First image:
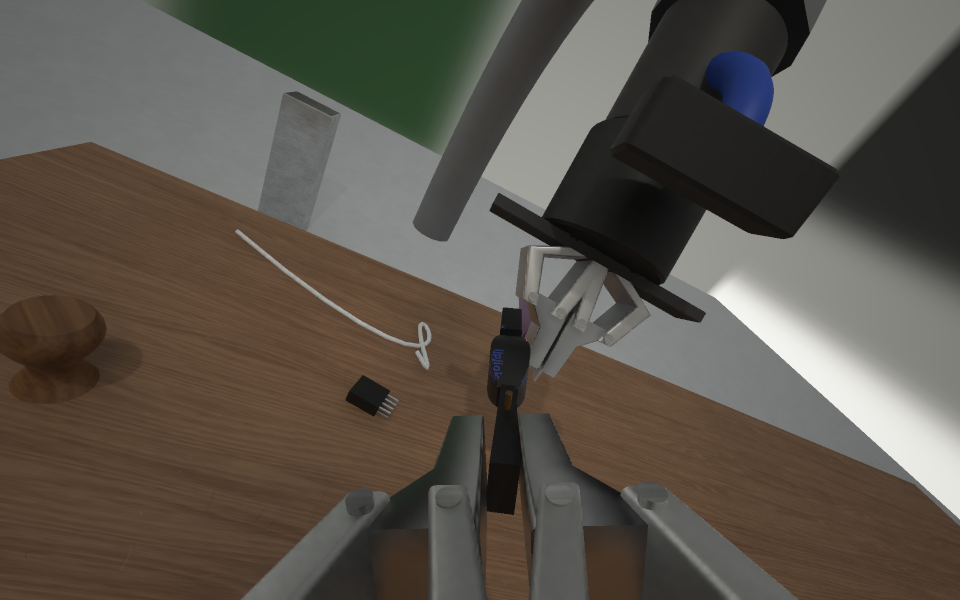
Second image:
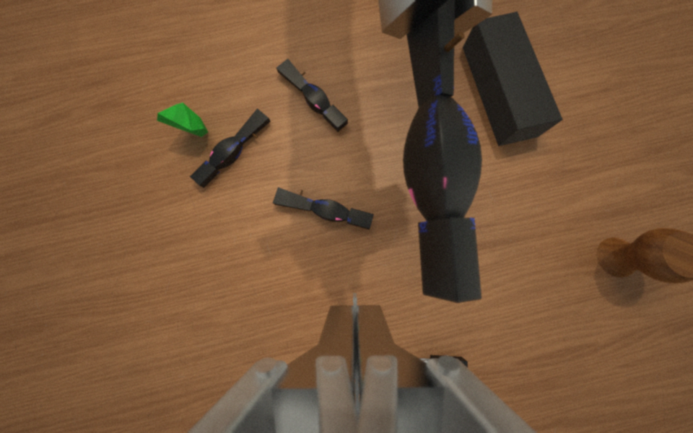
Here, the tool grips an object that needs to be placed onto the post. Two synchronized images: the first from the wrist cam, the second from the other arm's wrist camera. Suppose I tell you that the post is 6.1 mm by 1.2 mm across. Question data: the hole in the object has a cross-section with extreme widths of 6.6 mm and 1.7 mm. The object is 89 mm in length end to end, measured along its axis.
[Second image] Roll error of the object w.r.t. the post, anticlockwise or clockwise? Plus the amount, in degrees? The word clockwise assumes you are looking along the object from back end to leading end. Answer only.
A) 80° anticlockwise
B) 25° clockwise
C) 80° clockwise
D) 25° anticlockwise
D
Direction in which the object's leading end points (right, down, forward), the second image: [0.04, 0.99, -0.10]
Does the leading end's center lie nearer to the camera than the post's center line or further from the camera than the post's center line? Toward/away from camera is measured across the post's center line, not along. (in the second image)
Nearer
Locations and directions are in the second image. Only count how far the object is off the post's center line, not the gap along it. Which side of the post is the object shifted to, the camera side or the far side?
The camera side, 14.8 mm.
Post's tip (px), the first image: (537, 376)
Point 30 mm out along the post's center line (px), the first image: (542, 414)
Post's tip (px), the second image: (354, 295)
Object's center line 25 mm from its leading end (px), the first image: (509, 349)
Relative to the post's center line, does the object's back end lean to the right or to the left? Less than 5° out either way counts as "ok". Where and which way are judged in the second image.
ok
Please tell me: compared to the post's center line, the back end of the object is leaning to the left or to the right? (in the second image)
Left
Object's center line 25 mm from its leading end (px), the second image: (443, 205)
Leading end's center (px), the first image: (510, 321)
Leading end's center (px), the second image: (450, 297)
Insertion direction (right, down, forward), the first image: [0.08, -0.31, 0.95]
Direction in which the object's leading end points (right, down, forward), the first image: [0.10, -0.38, 0.92]
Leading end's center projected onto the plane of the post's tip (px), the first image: (510, 318)
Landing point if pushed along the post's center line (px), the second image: (451, 311)
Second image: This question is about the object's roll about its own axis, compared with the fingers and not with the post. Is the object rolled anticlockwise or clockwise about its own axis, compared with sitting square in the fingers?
Clockwise
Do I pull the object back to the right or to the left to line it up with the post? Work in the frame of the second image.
left
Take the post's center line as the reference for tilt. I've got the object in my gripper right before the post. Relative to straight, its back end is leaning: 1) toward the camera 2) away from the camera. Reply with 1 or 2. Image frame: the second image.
2
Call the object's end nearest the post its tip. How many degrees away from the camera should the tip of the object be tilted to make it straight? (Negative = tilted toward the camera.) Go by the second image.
4°
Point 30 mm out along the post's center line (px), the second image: (352, 207)
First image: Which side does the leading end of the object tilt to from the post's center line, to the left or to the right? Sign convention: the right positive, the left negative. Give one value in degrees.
1
